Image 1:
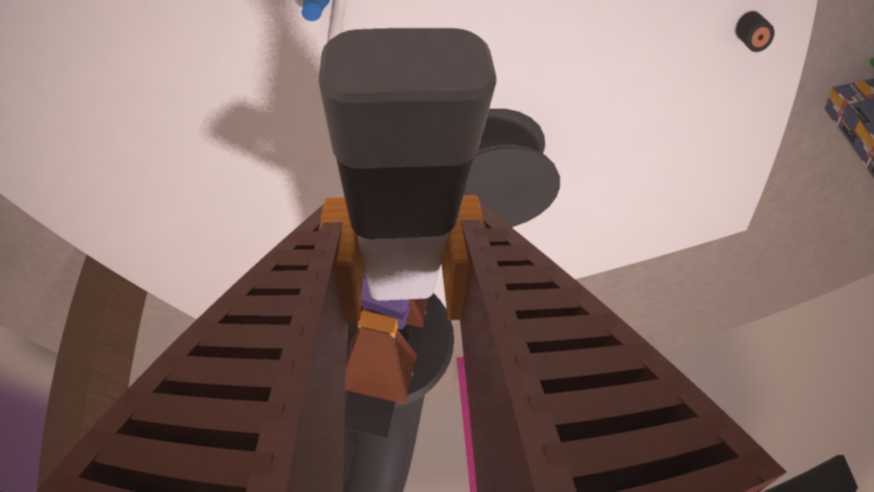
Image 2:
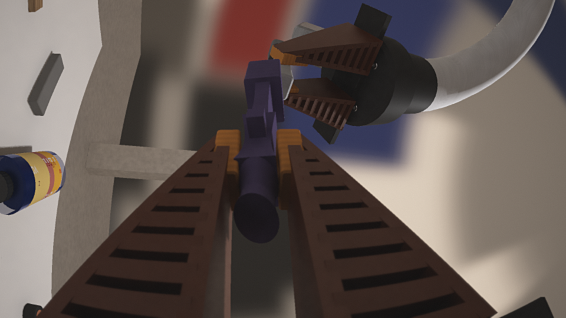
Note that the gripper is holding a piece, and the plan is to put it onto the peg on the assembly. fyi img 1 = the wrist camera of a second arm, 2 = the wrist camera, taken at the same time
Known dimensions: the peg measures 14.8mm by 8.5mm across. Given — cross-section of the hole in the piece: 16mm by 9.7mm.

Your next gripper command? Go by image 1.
Tilt the piece's tail end 3° toward the camera, pivoting on its leading end. Roll it 22° clockwise, as seen from its tail end. Move the piece 5.2 mm right and 10.4 mm toward the camera. Then slide it straight on.
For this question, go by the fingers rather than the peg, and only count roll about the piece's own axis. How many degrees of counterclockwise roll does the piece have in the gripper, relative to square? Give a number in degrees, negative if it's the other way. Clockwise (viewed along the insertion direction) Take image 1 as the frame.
7
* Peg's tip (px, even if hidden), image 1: (401, 282)
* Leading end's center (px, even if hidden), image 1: (378, 256)
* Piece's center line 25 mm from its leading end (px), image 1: (381, 282)
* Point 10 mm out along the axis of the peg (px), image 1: (401, 295)
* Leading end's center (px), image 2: (266, 80)
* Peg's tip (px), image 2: (282, 87)
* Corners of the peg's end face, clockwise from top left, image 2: (280, 75), (292, 78), (284, 100), (272, 97)
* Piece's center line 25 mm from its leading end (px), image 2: (264, 104)
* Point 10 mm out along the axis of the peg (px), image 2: (284, 96)
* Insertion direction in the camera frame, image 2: [-0.05, -0.63, 0.77]
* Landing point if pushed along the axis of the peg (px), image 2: (266, 73)
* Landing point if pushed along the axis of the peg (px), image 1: (376, 242)
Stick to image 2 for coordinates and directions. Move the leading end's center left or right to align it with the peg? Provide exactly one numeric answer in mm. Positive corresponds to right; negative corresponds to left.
7.5
